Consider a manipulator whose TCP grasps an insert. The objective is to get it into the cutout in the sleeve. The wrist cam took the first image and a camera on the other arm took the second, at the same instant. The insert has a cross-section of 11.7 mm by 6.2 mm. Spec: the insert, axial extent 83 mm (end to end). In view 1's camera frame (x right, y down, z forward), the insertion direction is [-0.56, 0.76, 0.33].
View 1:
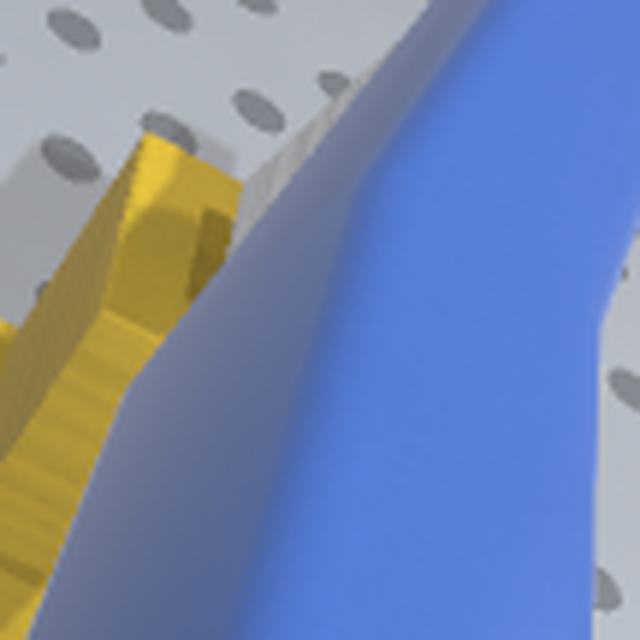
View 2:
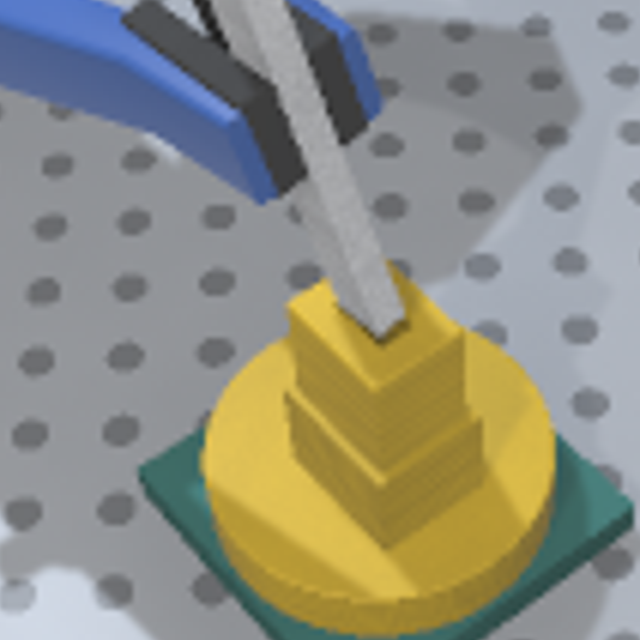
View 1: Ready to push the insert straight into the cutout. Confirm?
Not yet. Swing the insert's top 11° left and 5° to the far side, pivoting on its lower end. Move the insert 1 mm left. Then push it straight in.
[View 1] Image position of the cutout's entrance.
(238, 274)
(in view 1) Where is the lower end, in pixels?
(263, 251)
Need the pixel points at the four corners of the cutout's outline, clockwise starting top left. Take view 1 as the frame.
(204, 205), (288, 249), (273, 346), (184, 300)
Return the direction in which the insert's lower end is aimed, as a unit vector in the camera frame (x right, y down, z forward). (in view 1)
[-0.69, 0.61, 0.39]
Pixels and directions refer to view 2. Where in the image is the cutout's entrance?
(374, 315)
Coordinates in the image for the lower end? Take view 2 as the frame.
(371, 308)
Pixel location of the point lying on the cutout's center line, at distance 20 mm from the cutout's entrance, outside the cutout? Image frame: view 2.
(369, 241)
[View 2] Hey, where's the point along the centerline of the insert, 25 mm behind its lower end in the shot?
(333, 216)
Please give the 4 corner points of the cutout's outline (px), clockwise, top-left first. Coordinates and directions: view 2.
(334, 304), (369, 282), (415, 326), (380, 349)
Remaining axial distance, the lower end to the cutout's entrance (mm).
3 mm
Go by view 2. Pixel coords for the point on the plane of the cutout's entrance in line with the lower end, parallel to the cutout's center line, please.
(372, 318)
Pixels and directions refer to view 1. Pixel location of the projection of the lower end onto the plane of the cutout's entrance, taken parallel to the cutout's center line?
(246, 276)
